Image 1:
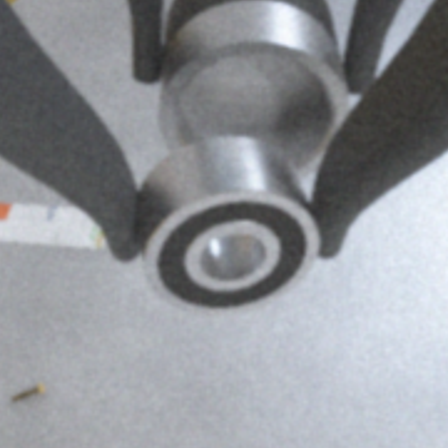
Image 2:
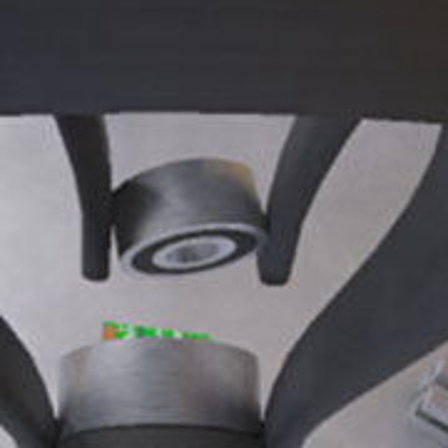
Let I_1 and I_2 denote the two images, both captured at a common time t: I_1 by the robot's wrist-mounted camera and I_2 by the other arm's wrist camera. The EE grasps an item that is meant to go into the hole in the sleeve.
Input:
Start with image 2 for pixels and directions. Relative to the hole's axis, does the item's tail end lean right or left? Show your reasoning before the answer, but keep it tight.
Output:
Leading end at (194, 253)
10 mm back along its center line: (185, 209)
If it were straight, that would be at (193, 209)
The difference has a component of 7.6 px left
At about 4.75 px/mm, that's 7.6 / 4.75 = 1.6 mm
Its tail end leans asin(1.6 / 10) = 9° that way, so its leading end points right
=> Left
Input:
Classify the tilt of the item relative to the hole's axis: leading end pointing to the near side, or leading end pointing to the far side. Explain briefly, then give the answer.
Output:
Leading end at (194, 253)
10 mm back along its center line: (185, 209)
If it were straight, that would be at (193, 209)
The difference has a component of 1.0 px to the near side
At about 2.0 px/mm, that's 1.0 / 2.0 = 0.5 mm
Its tail end leans asin(0.5 / 10) = 3° that way, so its leading end points to the far side
=> Far side
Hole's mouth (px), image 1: (254, 120)
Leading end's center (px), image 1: (219, 203)
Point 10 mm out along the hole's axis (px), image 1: (256, 152)
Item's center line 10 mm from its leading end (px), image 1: (228, 240)
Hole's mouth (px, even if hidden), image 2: (158, 366)
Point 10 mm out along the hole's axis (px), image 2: (158, 318)
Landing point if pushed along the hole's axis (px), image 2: (196, 366)
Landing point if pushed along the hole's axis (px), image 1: (218, 120)
